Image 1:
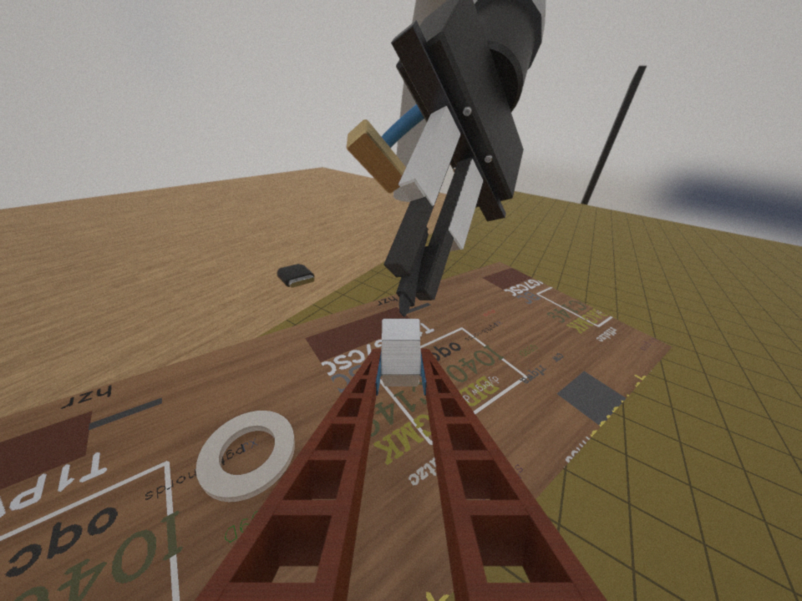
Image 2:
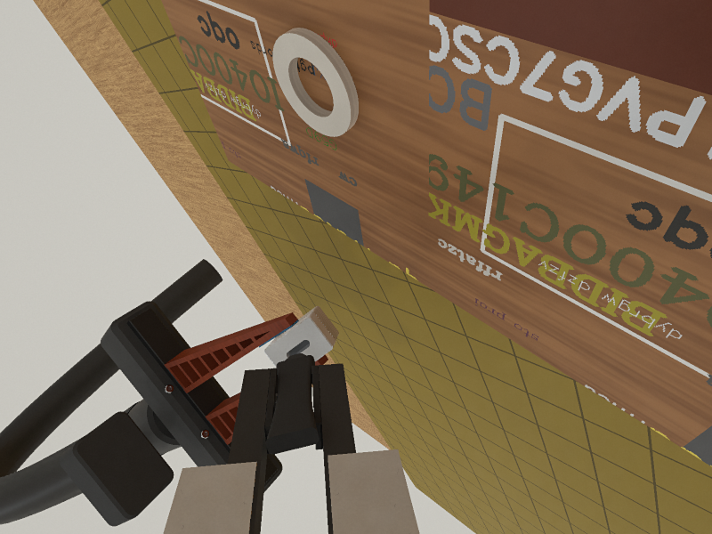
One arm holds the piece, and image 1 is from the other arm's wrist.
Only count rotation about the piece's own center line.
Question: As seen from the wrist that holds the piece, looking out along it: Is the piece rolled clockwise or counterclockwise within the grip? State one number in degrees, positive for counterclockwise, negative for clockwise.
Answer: 10
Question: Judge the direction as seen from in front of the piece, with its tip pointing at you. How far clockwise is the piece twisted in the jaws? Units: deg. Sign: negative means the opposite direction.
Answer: 10
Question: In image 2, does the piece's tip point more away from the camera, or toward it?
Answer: Away
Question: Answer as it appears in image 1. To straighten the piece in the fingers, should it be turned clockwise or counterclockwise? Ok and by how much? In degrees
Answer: 10° counterclockwise
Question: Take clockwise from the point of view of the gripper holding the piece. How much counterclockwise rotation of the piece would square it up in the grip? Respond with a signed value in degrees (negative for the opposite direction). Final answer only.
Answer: -10
